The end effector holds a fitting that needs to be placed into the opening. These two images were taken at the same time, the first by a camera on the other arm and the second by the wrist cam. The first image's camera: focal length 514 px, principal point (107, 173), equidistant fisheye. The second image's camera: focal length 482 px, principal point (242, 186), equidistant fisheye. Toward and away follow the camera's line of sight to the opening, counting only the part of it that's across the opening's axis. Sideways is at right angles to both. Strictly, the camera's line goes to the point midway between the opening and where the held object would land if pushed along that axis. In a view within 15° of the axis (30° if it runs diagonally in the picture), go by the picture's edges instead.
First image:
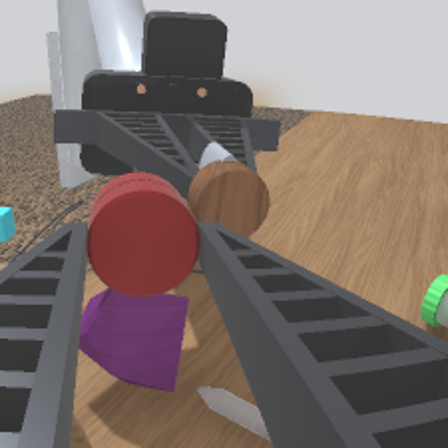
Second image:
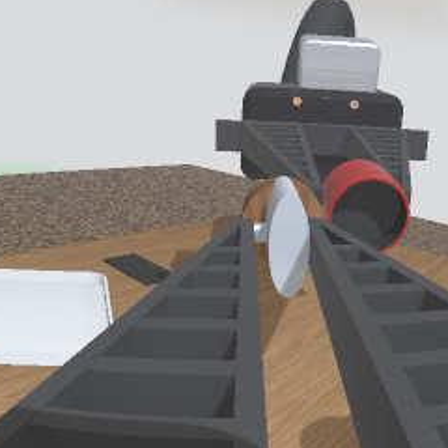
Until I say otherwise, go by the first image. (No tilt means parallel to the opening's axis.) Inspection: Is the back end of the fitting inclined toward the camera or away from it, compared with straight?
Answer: The back end is inclined 5° toward the camera.
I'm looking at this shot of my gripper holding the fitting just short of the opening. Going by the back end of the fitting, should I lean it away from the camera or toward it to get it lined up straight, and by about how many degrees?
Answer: Away from the camera, 5°
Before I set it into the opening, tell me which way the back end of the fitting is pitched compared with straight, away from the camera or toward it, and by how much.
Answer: Toward the camera by 5°
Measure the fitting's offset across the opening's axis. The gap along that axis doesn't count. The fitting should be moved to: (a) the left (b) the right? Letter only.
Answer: a
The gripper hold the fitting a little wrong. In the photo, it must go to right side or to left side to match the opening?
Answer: Left side
